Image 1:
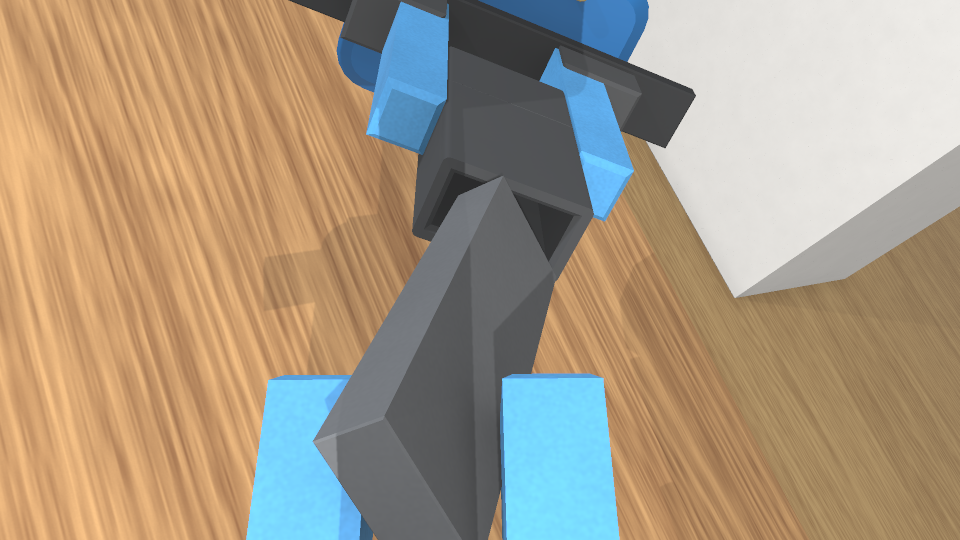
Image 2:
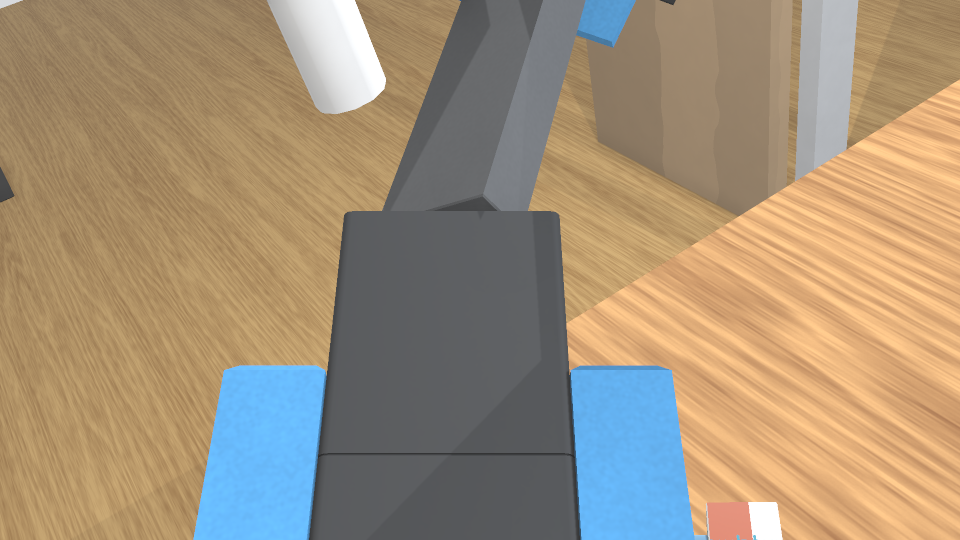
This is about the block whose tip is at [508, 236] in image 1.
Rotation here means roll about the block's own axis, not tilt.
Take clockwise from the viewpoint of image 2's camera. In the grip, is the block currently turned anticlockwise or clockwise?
Clockwise
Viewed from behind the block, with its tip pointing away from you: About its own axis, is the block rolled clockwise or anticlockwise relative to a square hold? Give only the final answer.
Anticlockwise
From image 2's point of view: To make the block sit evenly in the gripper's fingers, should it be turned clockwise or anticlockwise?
Anticlockwise
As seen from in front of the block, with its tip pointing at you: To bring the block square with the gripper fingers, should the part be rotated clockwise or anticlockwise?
Anticlockwise
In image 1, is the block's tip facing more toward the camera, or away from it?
Away
